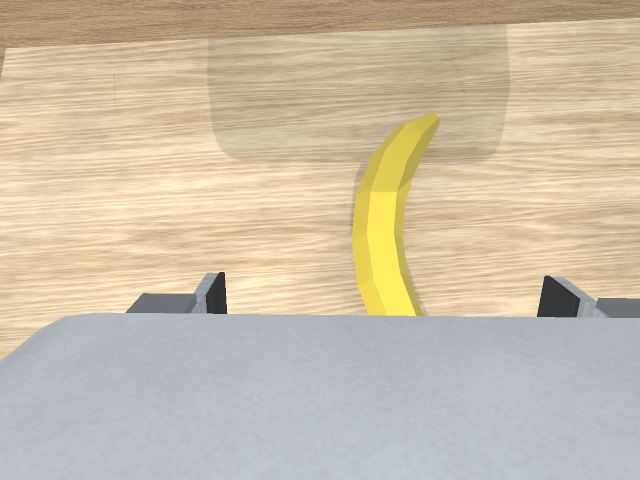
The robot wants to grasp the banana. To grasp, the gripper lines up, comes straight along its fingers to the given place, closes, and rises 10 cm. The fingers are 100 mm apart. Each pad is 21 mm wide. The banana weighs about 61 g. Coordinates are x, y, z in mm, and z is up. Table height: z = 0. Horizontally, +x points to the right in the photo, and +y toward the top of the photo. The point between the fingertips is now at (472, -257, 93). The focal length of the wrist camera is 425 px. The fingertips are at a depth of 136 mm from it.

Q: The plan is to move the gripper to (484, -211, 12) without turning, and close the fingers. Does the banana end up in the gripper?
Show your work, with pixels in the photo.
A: Open fingertips: (285, 239) and (471, 241)
Their height above the table: 12 mm
Way in: clear.
The fingers overlap it by 22 mm from their tips.
Width at the pads: 28 mm
Once gripped, the pads press on it about 10° from head-on.
Weight: about 61 g
Center of mass: (393, 239)
The pads can hold that.
Answer: Yes.

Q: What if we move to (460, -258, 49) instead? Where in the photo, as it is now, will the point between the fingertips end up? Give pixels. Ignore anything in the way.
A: (339, 323)

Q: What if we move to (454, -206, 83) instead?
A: (324, 173)

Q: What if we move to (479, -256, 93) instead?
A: (403, 302)

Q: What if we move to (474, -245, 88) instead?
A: (383, 269)

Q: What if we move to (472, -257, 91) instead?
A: (381, 305)

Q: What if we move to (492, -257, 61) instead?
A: (420, 316)

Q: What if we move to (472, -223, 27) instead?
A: (360, 254)

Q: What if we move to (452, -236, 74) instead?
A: (318, 256)
